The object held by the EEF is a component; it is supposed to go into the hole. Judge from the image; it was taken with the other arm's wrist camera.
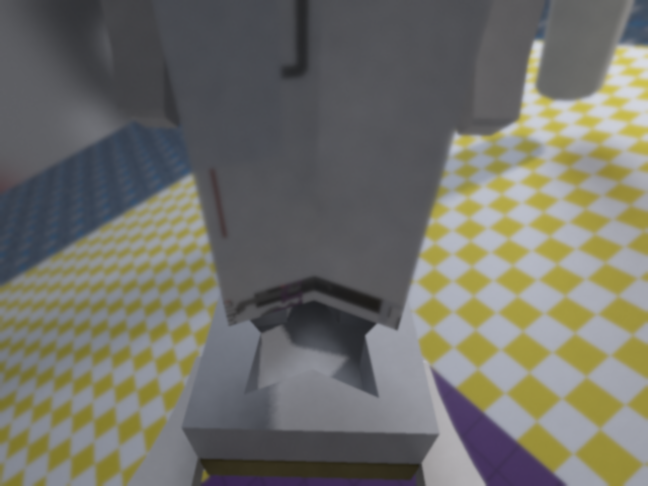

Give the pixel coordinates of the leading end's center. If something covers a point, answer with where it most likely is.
(315, 256)

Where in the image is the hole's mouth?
(313, 320)

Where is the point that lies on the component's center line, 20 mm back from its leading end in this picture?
(318, 141)

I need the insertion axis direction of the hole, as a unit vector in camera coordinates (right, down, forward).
[-0.02, 0.75, 0.66]

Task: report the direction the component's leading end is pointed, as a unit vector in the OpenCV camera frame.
[-0.02, 0.75, 0.66]

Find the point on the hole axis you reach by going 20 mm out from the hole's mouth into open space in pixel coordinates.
(315, 243)

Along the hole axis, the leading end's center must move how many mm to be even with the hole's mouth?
17.2 mm

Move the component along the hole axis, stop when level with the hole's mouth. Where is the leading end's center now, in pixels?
(313, 320)

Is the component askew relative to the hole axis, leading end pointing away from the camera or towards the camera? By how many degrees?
0°
